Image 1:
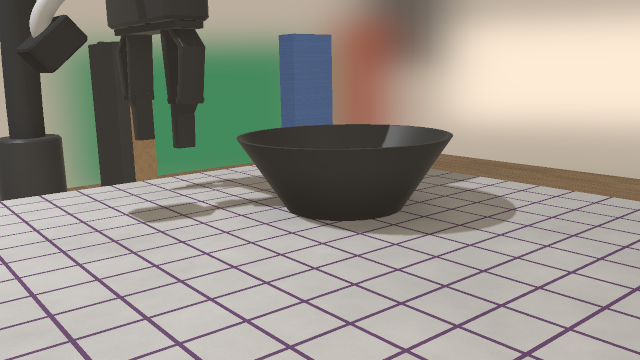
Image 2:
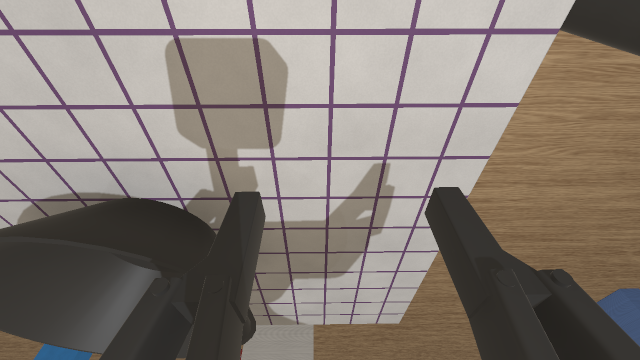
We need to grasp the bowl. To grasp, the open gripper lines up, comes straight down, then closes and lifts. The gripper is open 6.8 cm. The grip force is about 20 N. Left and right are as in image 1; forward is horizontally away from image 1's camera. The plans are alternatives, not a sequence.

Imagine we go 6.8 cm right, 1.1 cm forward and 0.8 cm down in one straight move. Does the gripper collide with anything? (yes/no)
yes

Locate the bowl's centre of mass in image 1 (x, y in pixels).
(344, 175)

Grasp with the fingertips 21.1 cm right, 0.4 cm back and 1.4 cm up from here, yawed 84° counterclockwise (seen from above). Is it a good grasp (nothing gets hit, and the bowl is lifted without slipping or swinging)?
No
